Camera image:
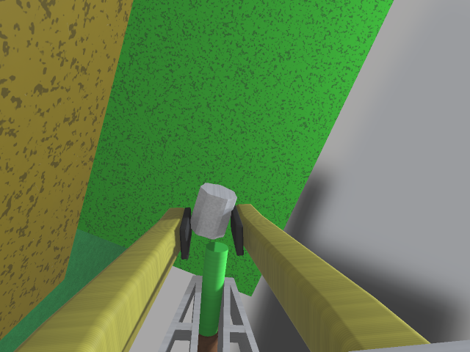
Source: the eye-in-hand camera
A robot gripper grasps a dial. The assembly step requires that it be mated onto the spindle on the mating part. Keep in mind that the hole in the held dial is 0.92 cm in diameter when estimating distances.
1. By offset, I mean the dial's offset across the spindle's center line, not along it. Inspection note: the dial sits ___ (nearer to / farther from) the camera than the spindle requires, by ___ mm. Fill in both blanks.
Farther from, 4 mm

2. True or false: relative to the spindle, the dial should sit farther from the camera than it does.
False

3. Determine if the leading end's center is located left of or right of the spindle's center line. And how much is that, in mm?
Left, 5 mm

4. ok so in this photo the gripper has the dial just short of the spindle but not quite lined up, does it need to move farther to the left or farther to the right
farther to the right

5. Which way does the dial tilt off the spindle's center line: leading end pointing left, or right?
Left

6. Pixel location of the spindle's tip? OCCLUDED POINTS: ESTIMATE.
(217, 246)

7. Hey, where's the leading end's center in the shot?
(206, 229)

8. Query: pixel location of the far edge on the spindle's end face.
(217, 242)

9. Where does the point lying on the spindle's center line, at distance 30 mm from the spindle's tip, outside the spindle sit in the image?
(226, 173)

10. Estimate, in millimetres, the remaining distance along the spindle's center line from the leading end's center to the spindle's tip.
5 mm

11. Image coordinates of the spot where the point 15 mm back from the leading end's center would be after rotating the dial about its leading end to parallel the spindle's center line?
(210, 194)

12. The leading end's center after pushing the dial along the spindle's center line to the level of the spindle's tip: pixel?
(205, 241)

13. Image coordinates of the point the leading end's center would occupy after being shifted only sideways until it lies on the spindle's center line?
(218, 234)

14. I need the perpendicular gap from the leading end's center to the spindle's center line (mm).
6 mm
